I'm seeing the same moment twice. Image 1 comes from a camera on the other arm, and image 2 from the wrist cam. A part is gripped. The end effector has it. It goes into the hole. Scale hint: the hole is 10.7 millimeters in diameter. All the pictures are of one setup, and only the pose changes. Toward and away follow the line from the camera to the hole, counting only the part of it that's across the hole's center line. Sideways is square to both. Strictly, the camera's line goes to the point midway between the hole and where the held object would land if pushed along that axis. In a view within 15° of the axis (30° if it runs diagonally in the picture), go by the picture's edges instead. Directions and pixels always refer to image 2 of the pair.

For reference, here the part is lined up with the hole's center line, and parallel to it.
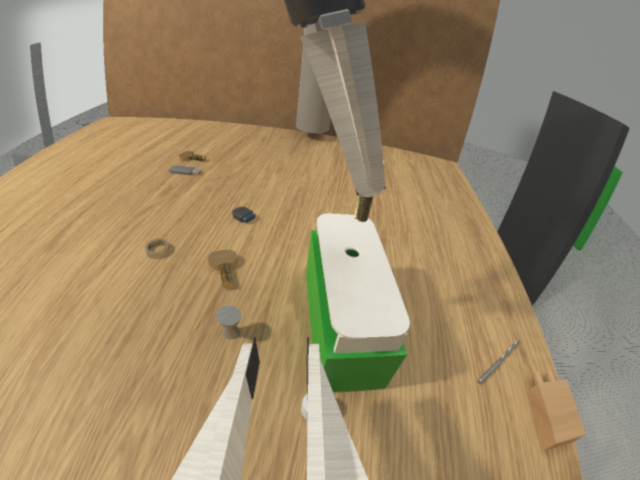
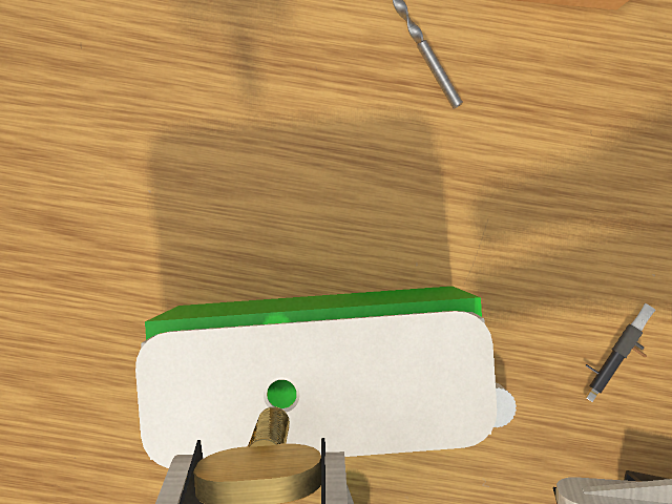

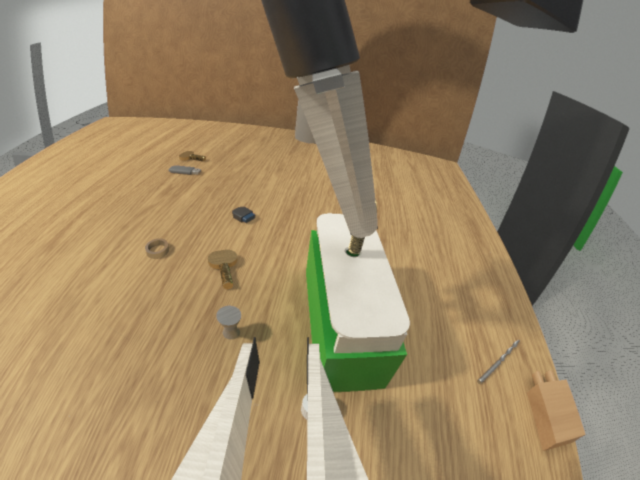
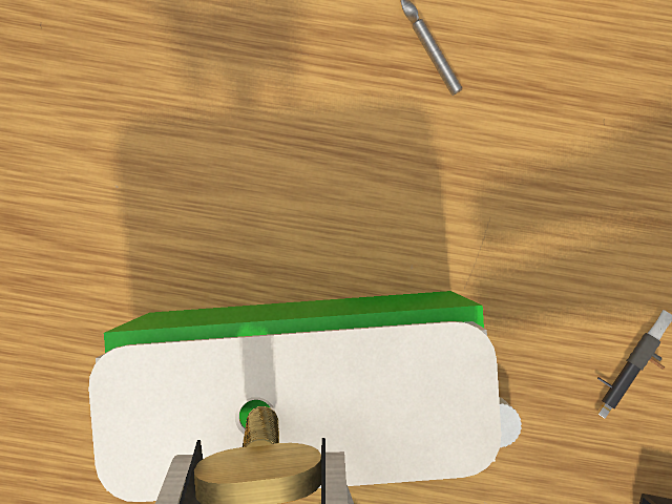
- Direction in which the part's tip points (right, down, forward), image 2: [-0.11, -0.04, 0.99]

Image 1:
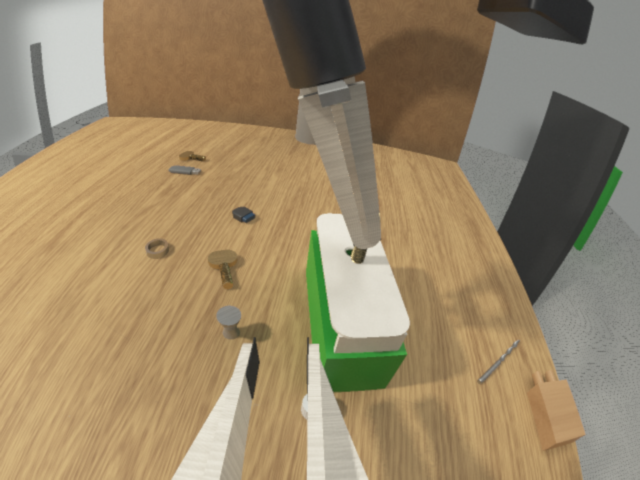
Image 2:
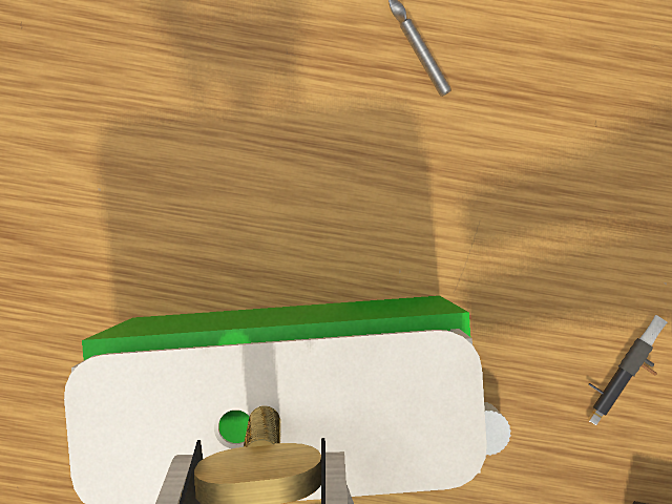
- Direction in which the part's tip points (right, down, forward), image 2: [-0.09, -0.04, 1.00]

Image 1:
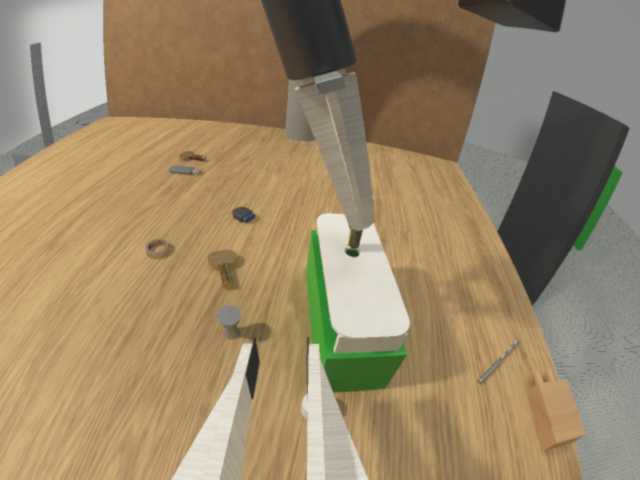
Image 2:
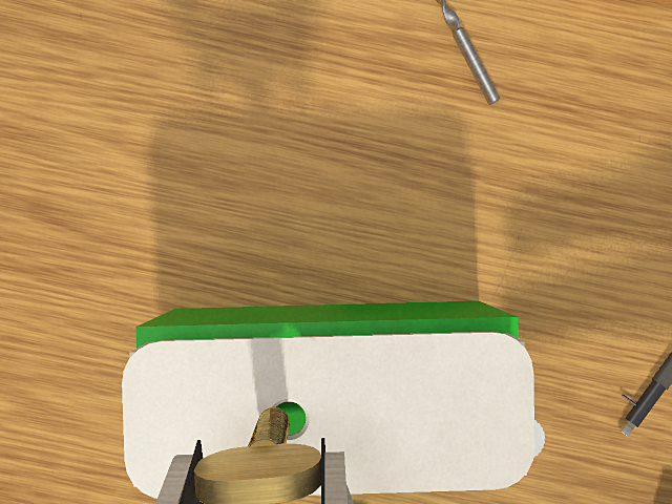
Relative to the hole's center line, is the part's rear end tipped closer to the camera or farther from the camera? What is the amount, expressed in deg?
0°
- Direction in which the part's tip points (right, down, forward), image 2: [-0.01, -0.02, 1.00]

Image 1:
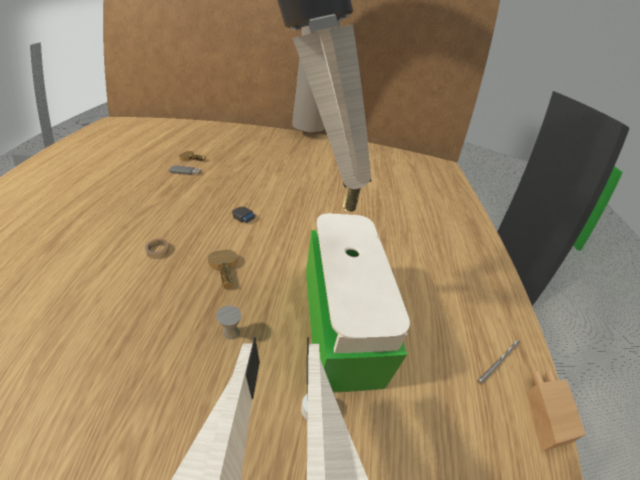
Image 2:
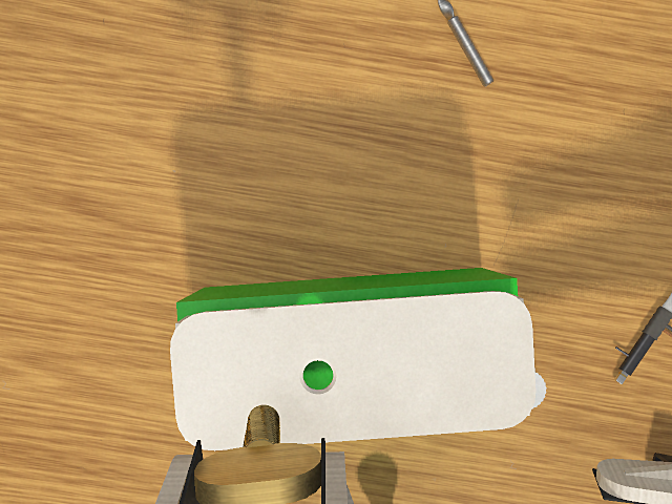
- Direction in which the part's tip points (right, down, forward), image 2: [-0.10, -0.05, 0.99]

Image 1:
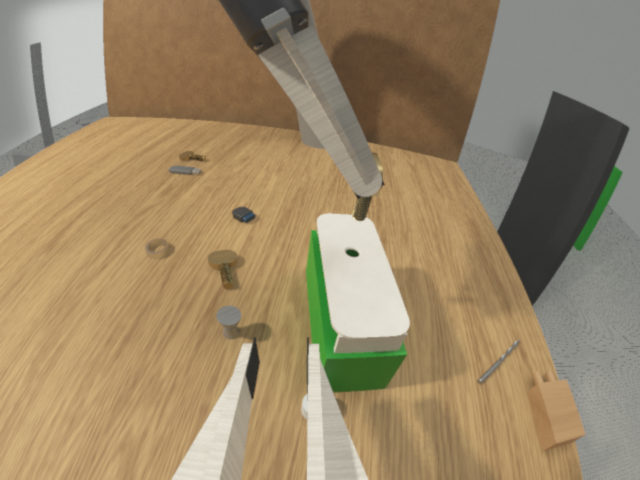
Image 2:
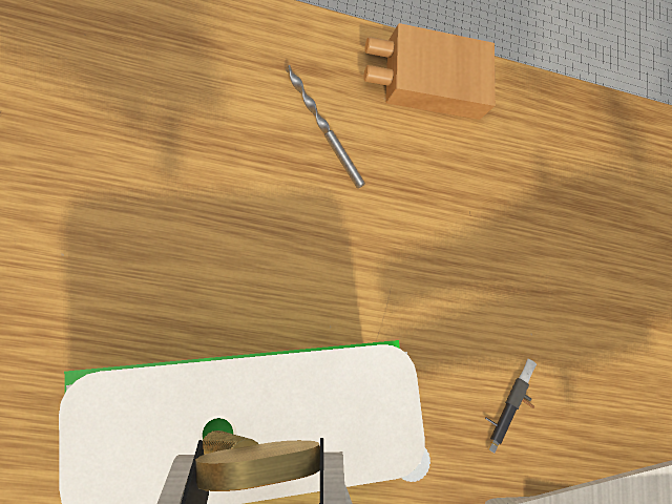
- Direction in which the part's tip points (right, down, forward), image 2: [-0.45, 0.19, 0.87]
